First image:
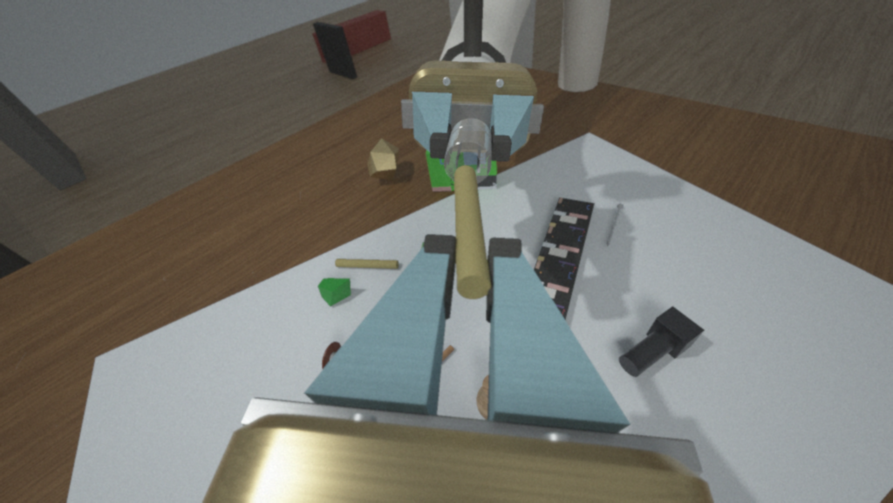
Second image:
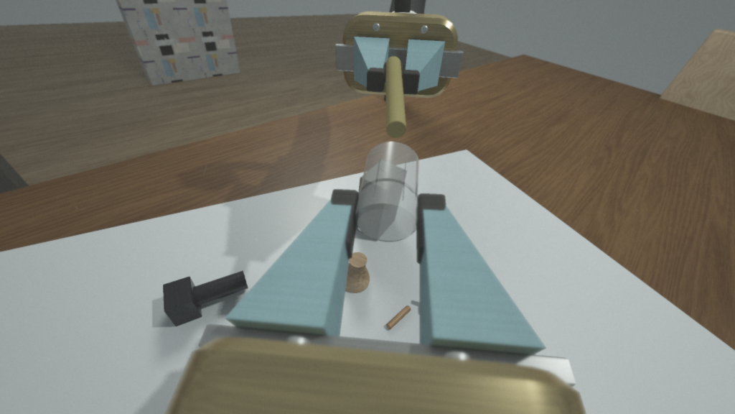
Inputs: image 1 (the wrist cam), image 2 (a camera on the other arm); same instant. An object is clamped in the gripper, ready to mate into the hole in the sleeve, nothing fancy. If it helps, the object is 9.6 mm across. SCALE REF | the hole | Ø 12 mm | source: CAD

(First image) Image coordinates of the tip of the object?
(465, 175)

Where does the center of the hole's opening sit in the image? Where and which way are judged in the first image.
(467, 164)

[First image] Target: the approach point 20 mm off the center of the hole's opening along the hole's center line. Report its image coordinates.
(464, 183)

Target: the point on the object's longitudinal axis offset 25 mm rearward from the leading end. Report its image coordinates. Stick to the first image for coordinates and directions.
(467, 205)

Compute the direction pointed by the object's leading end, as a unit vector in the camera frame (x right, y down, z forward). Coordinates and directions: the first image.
[0.01, -0.63, 0.78]

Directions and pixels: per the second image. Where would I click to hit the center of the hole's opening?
(392, 162)

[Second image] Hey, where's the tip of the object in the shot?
(396, 129)

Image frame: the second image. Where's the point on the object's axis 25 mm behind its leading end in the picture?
(394, 101)

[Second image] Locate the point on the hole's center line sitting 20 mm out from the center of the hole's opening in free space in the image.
(395, 134)

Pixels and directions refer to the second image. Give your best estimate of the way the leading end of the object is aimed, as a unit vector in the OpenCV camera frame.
[-0.04, 0.78, -0.63]

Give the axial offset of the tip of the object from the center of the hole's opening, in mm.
19.3 mm

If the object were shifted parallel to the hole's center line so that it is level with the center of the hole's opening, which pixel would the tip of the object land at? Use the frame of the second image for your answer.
(393, 156)

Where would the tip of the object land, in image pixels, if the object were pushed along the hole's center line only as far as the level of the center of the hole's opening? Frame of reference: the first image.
(467, 157)

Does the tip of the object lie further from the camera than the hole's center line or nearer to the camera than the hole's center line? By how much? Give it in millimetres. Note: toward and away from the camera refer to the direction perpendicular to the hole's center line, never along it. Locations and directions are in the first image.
Nearer, 3.4 mm

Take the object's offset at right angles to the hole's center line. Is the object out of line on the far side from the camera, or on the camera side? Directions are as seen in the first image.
On the camera side, 3.4 mm.

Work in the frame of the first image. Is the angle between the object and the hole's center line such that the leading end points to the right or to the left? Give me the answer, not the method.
Left

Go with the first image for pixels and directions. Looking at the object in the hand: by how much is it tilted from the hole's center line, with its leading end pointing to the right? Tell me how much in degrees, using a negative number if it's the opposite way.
-5

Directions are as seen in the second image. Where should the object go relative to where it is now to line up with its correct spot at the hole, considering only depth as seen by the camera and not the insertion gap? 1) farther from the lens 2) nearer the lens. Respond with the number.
1

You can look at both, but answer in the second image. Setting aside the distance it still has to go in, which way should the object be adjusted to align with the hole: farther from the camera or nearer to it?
Farther
